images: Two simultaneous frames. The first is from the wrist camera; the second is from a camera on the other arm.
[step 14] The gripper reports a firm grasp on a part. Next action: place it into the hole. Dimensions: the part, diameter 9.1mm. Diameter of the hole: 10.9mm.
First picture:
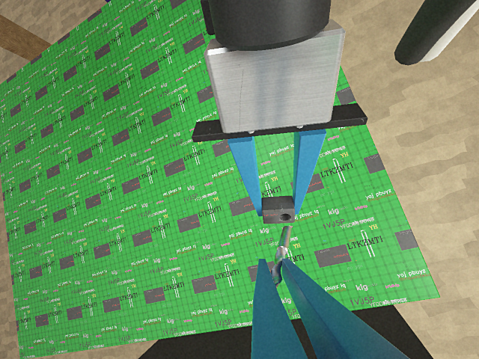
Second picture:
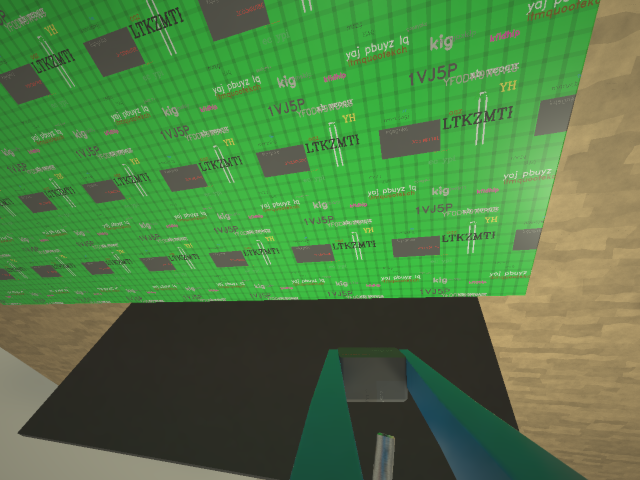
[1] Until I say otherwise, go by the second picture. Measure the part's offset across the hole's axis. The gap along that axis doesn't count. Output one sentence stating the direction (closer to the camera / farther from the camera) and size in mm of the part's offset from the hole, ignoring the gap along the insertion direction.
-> The part is 3.0 mm closer to the camera.

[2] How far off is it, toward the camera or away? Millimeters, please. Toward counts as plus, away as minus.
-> +3.0 mm

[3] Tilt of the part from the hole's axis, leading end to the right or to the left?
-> right

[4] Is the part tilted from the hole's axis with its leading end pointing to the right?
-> yes

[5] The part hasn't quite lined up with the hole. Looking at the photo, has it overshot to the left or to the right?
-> It has overshot to the right.

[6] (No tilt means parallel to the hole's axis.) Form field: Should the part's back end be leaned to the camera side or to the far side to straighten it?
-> The back end should be leaned 24° to the far side.
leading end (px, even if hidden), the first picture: [287, 229]
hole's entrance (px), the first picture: [285, 217]
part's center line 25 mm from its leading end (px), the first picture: [283, 243]
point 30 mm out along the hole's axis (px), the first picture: [288, 242]
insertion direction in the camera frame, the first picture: [0.06, -0.62, 0.78]
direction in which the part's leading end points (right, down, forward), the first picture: [0.32, -0.29, 0.90]
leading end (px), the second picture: [386, 434]
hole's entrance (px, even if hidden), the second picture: [383, 394]
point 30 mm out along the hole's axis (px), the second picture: [384, 457]
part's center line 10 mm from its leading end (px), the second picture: [384, 458]
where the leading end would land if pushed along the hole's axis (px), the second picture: [385, 397]
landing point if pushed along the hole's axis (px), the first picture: [285, 215]

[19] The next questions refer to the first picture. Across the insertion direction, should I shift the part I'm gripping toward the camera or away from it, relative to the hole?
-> I should shift it away from the camera.

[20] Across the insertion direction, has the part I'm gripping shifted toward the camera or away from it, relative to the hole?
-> It has shifted toward the camera.

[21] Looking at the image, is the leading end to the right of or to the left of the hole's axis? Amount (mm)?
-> 0.6 mm right
